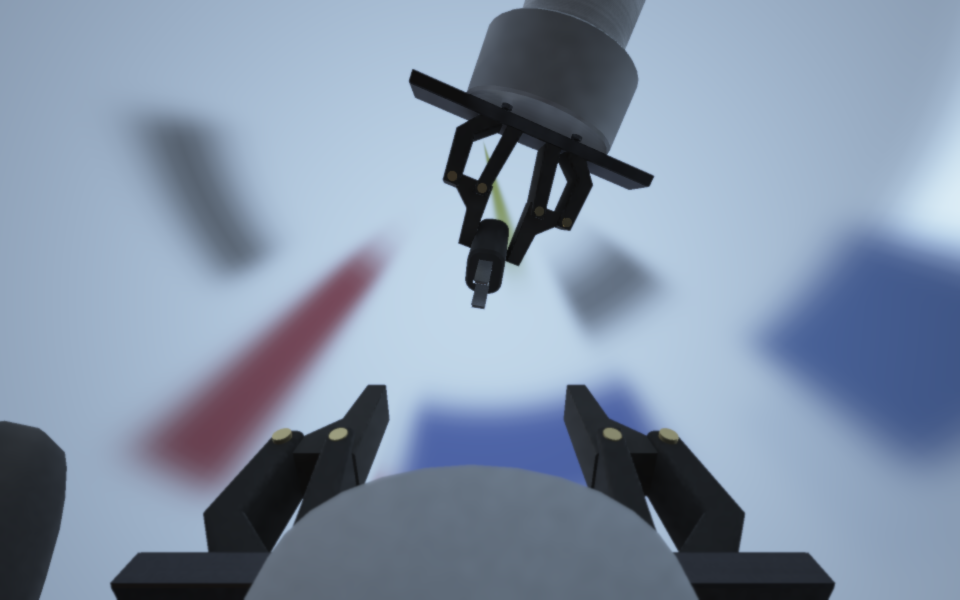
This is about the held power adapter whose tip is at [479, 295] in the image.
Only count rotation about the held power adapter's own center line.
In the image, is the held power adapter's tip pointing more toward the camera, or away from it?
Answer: Toward

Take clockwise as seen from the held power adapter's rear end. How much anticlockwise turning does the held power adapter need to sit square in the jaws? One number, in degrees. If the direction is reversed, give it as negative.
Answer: 14.2

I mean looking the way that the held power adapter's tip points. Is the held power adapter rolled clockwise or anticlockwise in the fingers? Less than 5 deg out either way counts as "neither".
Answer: Clockwise

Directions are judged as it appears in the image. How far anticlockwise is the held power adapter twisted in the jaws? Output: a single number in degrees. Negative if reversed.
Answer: 14.2

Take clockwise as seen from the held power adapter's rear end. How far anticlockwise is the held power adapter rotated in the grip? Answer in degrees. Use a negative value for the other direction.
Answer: -14.2
